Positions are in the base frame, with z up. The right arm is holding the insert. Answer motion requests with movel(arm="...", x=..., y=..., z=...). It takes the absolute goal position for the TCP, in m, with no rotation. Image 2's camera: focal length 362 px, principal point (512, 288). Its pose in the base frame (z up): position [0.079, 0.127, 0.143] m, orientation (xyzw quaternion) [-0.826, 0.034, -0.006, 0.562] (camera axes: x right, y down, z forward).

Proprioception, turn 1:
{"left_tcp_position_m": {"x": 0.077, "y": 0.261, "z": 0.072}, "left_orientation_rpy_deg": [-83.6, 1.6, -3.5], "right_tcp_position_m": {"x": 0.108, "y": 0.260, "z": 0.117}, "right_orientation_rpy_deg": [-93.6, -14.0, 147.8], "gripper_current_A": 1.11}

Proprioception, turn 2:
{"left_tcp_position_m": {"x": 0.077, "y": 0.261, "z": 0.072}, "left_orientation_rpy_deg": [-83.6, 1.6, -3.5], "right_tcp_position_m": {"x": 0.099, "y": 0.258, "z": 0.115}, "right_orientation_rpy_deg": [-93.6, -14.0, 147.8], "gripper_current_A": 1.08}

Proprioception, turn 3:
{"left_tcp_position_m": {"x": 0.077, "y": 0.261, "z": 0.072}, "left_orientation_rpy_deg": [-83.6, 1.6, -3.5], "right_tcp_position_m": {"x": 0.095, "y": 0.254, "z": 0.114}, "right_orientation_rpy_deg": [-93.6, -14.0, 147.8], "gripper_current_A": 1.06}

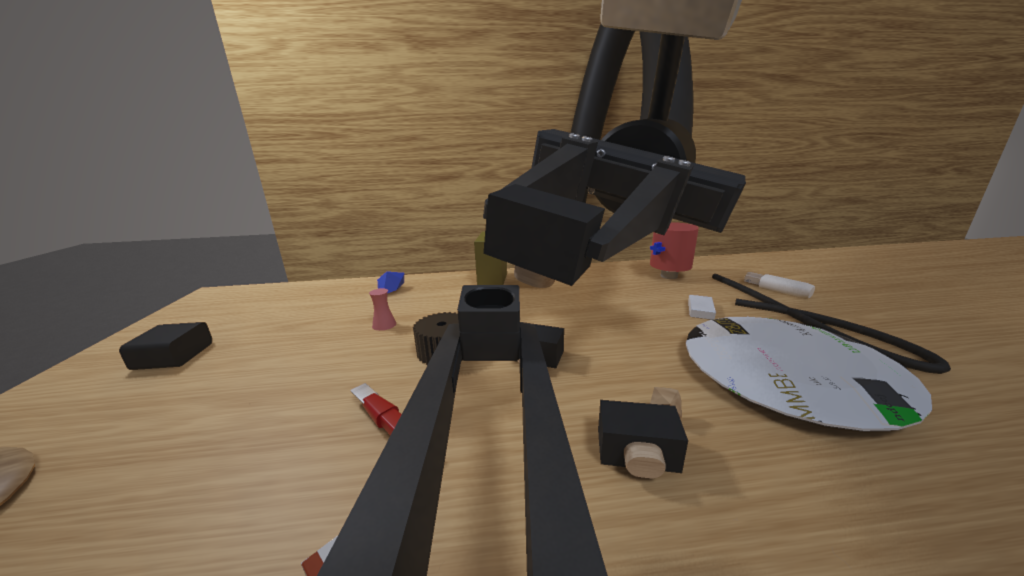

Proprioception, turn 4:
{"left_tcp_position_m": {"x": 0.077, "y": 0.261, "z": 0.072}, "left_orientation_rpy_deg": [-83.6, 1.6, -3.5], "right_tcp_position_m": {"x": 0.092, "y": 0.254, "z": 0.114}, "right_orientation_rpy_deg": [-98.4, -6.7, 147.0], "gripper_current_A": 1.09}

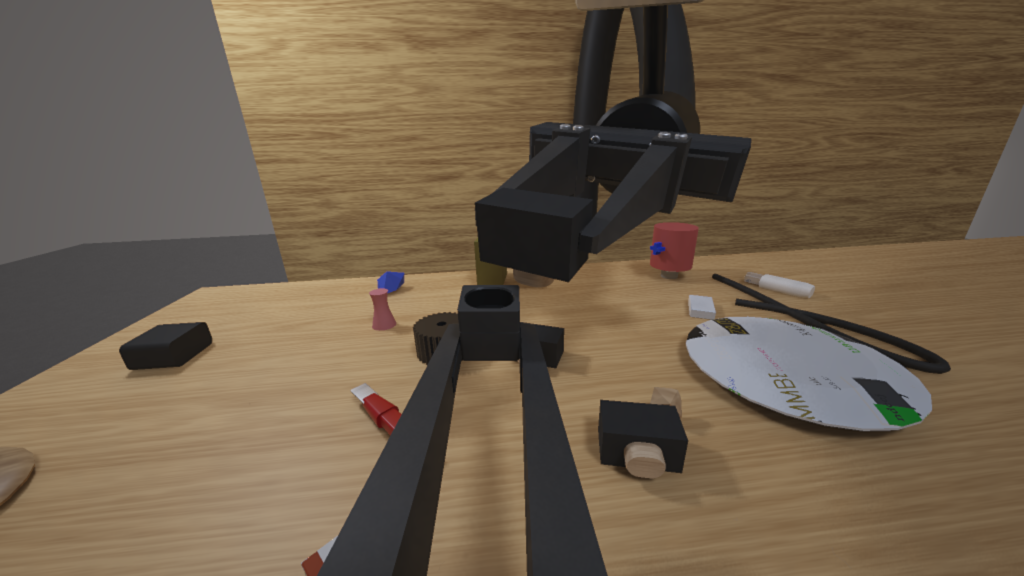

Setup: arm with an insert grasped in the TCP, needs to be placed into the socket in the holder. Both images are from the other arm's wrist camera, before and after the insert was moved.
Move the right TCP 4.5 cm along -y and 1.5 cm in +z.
movel(arm="right", x=0.092, y=0.209, z=0.129)
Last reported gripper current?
1.09 A
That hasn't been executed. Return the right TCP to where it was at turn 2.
movel(arm="right", x=0.099, y=0.258, z=0.115)
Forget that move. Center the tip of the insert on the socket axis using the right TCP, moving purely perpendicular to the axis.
movel(arm="right", x=0.074, y=0.243, z=0.112)
